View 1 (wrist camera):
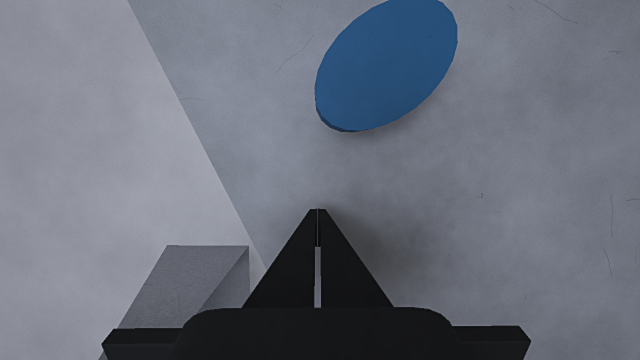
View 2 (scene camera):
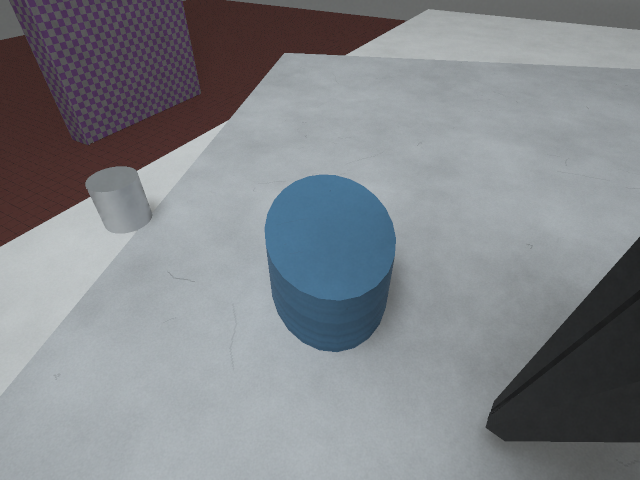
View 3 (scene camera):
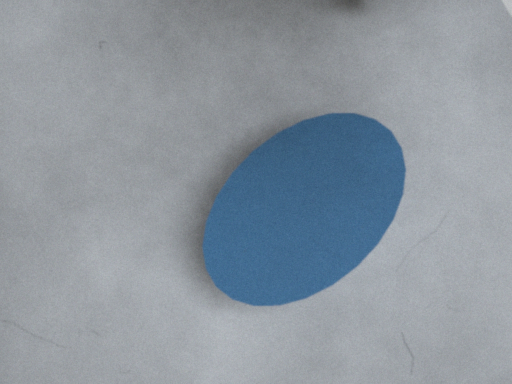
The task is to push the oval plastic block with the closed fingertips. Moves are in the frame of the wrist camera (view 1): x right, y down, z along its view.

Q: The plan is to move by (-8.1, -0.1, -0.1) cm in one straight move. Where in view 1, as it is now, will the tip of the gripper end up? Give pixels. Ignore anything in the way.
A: (189, 210)

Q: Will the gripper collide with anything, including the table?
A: No.

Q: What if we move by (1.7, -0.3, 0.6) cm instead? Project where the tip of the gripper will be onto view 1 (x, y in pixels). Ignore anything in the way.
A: (343, 206)
